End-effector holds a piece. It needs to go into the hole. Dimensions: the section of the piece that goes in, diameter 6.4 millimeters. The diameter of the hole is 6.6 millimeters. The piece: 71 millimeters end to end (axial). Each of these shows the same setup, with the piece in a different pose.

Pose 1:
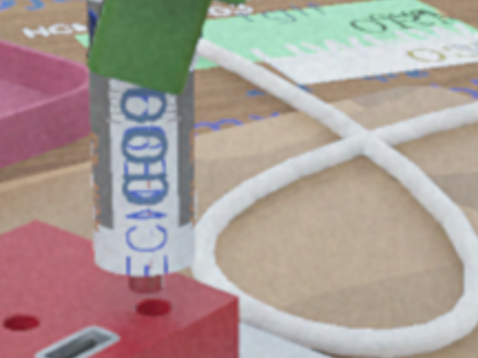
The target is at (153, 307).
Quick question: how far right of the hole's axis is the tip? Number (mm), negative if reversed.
-1.3
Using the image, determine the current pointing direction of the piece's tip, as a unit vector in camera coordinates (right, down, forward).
[0.02, 0.94, 0.33]

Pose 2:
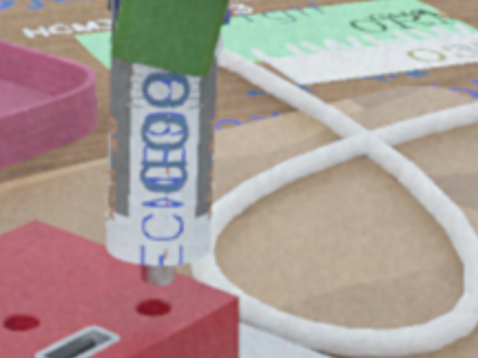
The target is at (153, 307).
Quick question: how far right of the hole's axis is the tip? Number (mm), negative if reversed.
0.9
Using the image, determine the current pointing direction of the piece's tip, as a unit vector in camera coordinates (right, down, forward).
[-0.02, 0.95, 0.32]

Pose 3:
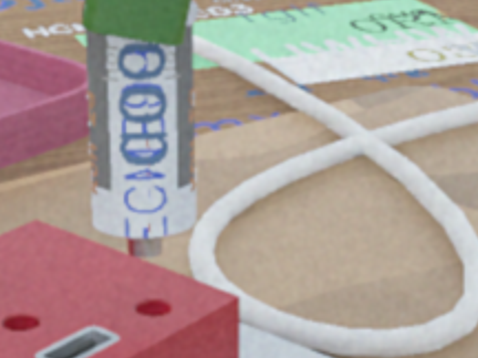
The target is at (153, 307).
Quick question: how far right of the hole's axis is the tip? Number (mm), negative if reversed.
-1.3
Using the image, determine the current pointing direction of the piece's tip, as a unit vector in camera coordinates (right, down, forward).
[0.03, 0.94, 0.33]

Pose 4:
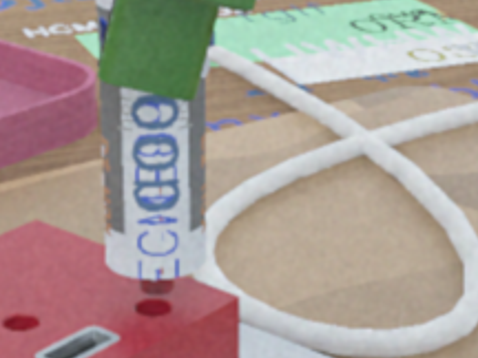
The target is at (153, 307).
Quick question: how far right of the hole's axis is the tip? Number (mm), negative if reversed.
0.7
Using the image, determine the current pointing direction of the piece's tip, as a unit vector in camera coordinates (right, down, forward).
[0.03, 0.92, 0.38]

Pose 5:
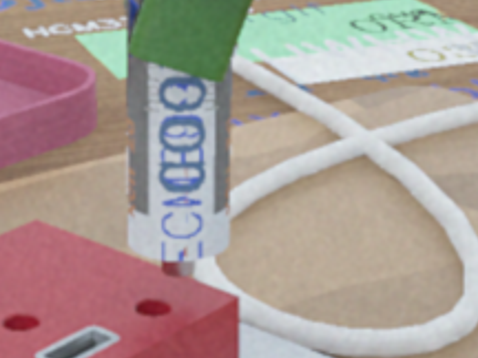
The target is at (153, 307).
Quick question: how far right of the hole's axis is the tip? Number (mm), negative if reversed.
4.6
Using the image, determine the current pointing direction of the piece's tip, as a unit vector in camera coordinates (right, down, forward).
[0.01, 0.92, 0.39]

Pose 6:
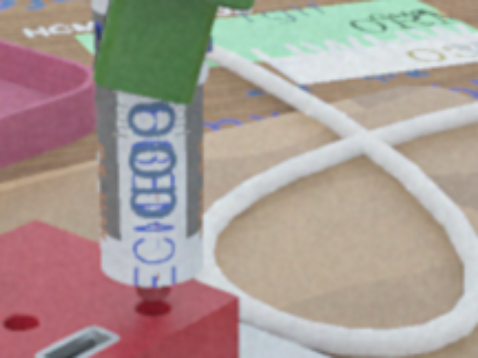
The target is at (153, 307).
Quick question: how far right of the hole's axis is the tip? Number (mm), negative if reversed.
0.0
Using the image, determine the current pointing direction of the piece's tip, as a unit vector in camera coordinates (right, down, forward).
[0.02, 0.91, 0.42]

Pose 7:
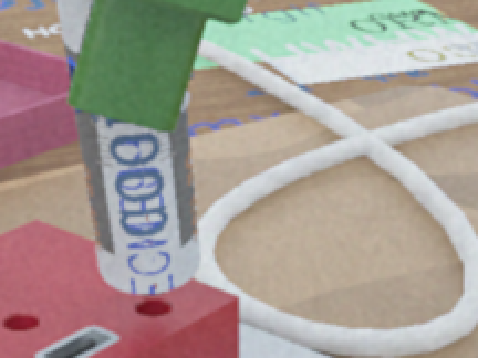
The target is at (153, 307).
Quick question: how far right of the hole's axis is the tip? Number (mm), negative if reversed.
0.0
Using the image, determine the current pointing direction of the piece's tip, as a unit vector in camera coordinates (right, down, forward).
[0.10, 0.77, 0.63]

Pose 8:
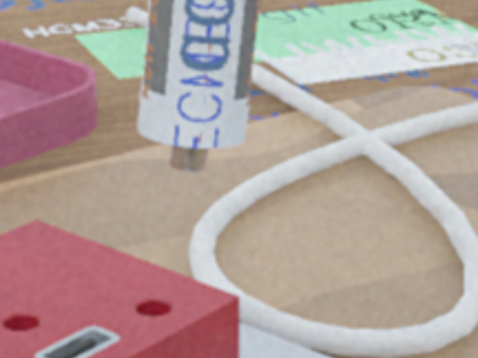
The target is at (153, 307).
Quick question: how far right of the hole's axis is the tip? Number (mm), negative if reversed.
6.4
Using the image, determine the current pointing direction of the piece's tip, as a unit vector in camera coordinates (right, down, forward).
[-0.09, 0.94, 0.33]
